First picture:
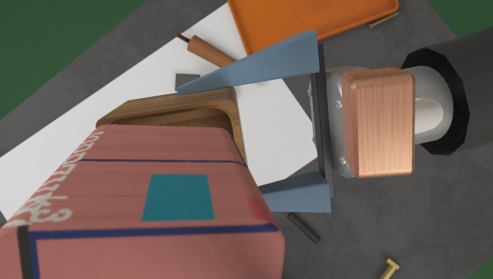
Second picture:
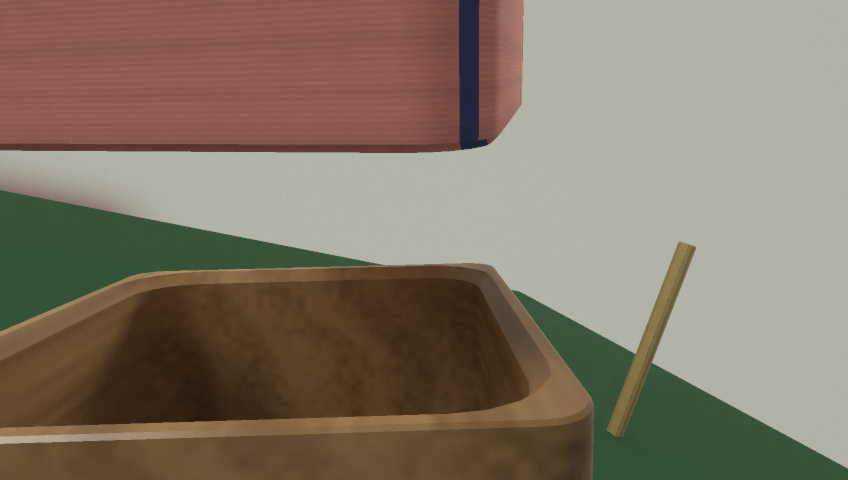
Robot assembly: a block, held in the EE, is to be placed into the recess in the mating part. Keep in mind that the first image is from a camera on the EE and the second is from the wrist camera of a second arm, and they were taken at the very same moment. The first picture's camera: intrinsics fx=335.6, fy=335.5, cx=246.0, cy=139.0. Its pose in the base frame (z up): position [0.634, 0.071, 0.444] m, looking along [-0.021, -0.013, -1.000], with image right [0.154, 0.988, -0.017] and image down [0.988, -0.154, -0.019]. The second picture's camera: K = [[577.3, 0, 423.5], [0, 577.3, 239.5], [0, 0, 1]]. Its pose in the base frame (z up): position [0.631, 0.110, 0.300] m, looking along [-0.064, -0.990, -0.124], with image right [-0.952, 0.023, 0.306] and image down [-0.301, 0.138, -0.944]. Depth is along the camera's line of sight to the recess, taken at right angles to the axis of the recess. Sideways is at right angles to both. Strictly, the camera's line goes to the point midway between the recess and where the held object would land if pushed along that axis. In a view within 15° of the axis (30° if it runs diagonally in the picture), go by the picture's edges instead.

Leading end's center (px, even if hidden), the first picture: [164, 190]
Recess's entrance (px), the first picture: [179, 173]
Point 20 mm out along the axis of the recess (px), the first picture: [172, 191]
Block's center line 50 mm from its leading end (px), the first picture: [156, 263]
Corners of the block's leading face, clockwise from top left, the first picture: [91, 125], [232, 129], [225, 244], [98, 249]
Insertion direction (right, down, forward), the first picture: [-0.04, -0.31, 0.95]
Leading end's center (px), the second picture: [296, 122]
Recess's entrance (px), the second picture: [275, 314]
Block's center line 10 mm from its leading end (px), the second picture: [290, 43]
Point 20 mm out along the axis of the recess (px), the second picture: [266, 166]
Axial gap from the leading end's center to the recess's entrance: 25.7 mm
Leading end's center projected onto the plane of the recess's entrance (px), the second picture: [306, 310]
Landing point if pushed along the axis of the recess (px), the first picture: [174, 167]

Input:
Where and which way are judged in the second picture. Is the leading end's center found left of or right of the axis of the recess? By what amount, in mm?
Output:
Right, 4.2 mm

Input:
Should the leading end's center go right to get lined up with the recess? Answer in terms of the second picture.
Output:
No

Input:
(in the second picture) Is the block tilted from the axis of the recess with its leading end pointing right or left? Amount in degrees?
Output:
Right, 2°

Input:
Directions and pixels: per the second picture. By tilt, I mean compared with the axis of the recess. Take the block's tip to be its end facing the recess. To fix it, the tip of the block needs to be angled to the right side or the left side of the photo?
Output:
It needs to be angled to the left side.

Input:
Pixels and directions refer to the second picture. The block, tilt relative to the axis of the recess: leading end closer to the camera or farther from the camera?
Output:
Farther

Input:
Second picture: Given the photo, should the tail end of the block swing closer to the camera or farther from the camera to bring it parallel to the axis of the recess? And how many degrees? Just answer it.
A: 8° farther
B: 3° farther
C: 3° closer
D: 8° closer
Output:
A

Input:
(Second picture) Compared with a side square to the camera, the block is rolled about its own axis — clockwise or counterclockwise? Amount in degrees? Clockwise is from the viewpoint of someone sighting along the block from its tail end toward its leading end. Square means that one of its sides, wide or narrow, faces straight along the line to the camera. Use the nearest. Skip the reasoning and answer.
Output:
Clockwise, 24°

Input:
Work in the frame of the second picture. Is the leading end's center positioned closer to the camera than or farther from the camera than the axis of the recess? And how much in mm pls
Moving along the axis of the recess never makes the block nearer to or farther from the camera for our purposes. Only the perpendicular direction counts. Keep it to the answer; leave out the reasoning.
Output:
Farther, 0.7 mm

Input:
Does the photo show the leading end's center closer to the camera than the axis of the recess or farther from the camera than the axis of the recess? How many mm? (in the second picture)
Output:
Farther, 0.7 mm

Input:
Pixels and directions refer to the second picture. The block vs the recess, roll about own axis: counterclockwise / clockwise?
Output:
Clockwise

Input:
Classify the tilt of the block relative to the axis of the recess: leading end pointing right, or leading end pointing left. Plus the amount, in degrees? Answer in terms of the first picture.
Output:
Left, 7°

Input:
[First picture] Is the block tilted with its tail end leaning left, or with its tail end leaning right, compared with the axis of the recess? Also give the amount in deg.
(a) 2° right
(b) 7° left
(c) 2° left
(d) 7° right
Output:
d
